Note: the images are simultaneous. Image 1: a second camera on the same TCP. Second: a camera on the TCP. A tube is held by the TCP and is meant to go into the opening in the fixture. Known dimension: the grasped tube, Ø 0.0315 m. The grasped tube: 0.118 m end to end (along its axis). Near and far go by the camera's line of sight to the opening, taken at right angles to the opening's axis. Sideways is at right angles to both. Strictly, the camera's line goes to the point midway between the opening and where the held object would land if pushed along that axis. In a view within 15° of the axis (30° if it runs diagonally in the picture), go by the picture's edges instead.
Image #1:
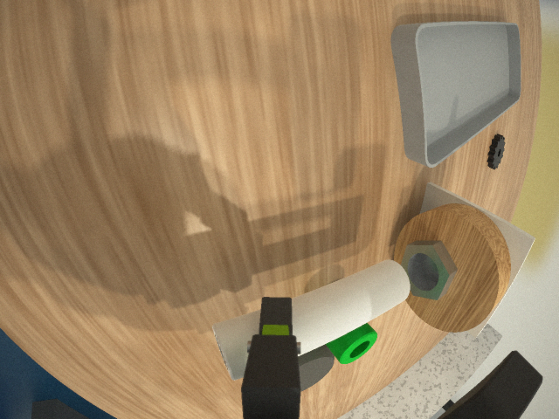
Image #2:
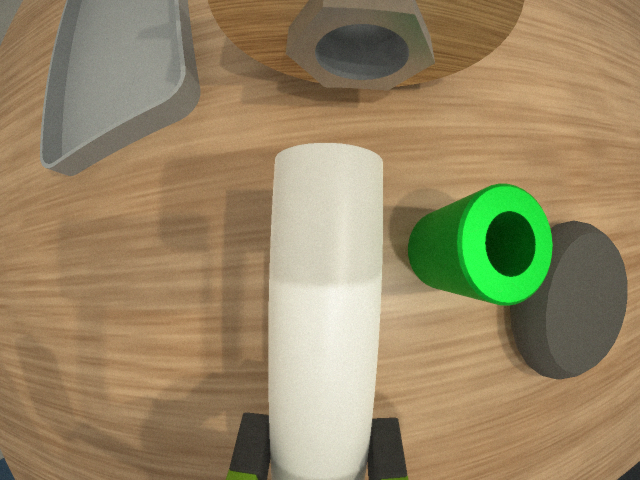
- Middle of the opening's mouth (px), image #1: (422, 272)
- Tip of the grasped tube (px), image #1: (392, 281)
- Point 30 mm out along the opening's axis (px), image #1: (398, 286)
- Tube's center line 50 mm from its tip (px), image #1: (333, 310)
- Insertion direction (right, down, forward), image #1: [0.90, -0.20, 0.39]
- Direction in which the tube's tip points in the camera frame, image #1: [0.90, -0.20, 0.39]
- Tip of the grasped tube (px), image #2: (328, 162)
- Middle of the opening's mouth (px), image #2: (362, 55)
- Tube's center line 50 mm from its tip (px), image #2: (323, 334)
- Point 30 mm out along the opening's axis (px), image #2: (364, 131)
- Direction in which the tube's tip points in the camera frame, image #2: [0.03, -1.00, 0.06]
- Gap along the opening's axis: 41 mm
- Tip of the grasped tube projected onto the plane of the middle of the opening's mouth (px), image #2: (331, 53)
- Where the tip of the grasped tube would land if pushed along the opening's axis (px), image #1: (426, 262)
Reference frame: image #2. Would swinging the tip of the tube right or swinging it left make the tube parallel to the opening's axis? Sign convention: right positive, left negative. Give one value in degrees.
0.0
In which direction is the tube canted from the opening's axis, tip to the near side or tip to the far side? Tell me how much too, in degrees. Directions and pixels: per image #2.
0.0°
